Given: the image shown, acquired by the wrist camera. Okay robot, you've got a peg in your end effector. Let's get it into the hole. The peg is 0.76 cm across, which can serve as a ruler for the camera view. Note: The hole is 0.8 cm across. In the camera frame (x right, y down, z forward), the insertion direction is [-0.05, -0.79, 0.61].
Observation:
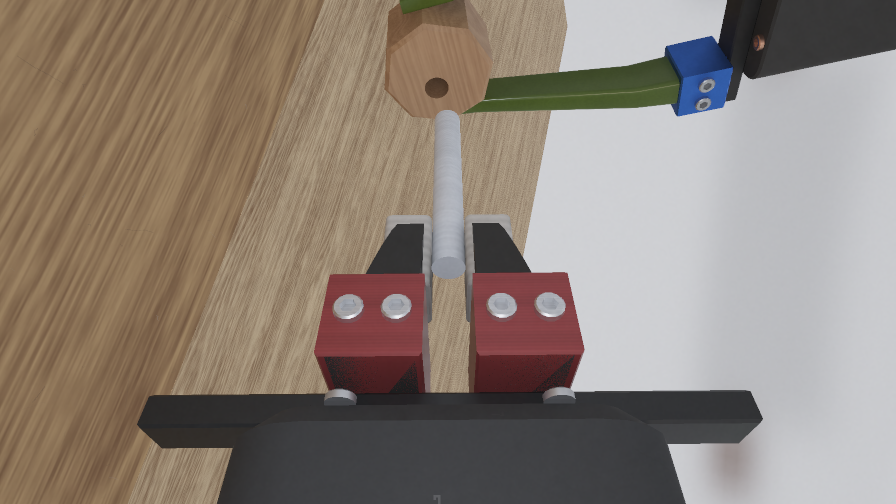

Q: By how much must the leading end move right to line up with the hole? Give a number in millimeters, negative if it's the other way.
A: -2.5
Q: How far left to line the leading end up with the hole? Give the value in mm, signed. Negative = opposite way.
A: 2.5
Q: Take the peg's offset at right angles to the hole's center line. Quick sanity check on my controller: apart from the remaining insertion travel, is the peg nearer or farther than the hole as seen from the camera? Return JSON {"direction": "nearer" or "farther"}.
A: {"direction": "nearer"}
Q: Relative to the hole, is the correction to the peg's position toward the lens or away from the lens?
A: Away from the lens
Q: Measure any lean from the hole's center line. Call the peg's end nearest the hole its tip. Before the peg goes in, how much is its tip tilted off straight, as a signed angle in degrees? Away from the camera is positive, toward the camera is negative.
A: +5.6°
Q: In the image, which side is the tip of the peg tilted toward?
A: Right
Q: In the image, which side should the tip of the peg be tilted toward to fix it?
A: Left
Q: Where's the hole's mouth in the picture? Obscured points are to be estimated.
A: [436, 88]
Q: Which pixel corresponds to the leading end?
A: [447, 121]
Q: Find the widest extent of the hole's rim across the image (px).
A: 24 px
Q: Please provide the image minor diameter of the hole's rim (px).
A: 21 px
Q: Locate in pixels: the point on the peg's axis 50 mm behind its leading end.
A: [448, 239]
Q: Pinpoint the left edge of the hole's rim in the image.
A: [424, 89]
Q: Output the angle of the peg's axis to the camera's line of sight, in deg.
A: 32.3°
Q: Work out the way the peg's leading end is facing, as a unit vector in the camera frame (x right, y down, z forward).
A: [-0.01, -0.73, 0.68]
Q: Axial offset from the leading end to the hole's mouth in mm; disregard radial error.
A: 21.5 mm
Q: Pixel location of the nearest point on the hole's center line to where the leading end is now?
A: [439, 129]
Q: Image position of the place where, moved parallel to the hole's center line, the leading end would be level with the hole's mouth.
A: [443, 79]
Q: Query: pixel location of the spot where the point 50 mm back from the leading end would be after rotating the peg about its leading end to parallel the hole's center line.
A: [458, 251]
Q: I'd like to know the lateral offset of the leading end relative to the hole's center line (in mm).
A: 3.9 mm
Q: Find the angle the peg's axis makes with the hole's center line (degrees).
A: 6.1°
